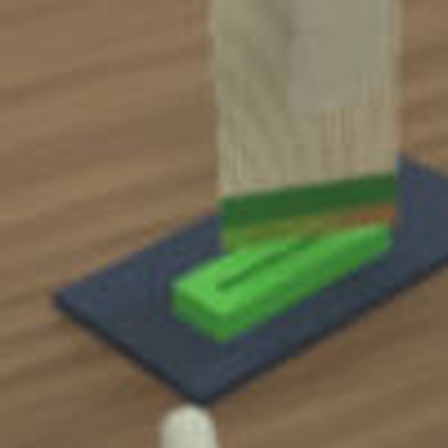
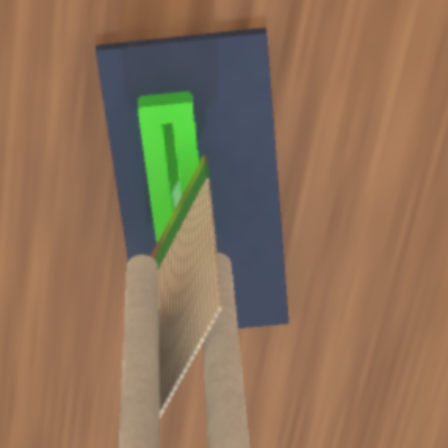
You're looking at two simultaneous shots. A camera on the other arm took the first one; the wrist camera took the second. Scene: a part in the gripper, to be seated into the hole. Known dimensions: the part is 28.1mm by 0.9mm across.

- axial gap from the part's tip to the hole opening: 1 mm
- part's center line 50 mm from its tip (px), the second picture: (183, 367)
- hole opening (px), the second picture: (174, 185)
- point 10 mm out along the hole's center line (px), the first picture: (286, 198)
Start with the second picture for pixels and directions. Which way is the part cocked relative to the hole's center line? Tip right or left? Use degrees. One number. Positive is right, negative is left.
-1
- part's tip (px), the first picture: (309, 235)
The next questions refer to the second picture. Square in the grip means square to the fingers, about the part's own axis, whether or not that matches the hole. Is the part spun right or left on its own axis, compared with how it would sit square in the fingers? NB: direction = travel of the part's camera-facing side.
right
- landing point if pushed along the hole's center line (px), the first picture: (309, 239)
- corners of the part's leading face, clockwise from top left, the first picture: (224, 247), (392, 221), (393, 224), (225, 250)
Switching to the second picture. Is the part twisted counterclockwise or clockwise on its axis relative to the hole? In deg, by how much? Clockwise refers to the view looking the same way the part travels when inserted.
clockwise, 31 deg
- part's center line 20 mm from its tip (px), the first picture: (307, 128)
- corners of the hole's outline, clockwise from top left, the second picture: (162, 124), (172, 123), (186, 243), (177, 244)
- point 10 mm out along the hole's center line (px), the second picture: (175, 212)
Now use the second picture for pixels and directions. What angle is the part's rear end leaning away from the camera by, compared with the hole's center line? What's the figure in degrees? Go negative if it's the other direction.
-3
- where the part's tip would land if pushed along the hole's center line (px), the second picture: (176, 207)
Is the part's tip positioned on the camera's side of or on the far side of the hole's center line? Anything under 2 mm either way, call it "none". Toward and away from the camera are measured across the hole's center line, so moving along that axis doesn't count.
far side
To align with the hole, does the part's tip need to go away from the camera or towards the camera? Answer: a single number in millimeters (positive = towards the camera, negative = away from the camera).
+5
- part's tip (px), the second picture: (176, 209)
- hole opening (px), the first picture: (285, 252)
